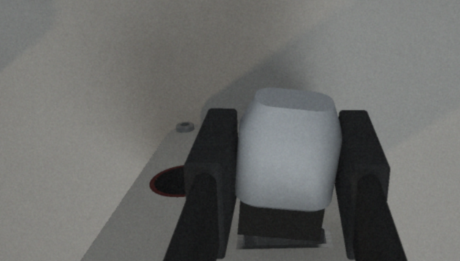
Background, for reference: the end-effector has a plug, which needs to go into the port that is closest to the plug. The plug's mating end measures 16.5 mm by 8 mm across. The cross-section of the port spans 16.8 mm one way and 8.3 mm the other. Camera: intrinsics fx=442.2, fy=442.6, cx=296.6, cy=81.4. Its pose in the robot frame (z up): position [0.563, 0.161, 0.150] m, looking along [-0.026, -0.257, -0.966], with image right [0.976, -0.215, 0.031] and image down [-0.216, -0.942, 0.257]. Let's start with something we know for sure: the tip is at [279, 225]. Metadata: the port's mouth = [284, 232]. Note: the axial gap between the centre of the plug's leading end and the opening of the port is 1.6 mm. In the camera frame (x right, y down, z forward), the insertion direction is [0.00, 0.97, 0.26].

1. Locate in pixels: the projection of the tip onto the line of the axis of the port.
[284, 226]
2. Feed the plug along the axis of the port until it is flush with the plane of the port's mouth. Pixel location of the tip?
[279, 232]
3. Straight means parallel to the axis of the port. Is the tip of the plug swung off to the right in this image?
No.
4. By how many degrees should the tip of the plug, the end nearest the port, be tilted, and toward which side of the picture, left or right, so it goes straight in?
6° to the right
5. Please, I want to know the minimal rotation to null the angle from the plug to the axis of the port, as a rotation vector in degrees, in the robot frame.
[-8, 2, 7]
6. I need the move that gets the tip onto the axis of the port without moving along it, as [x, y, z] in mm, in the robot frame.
[1.1, -0.2, 0.3]
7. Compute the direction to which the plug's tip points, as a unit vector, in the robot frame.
[-0.32, -0.94, -0.14]
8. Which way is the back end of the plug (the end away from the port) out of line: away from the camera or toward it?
Toward it
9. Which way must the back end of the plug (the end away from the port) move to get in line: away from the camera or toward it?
Away from the camera
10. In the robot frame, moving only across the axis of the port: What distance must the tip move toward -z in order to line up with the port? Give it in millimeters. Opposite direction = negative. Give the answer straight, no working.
0
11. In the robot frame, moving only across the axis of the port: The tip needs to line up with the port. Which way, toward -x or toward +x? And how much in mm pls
1 mm +x
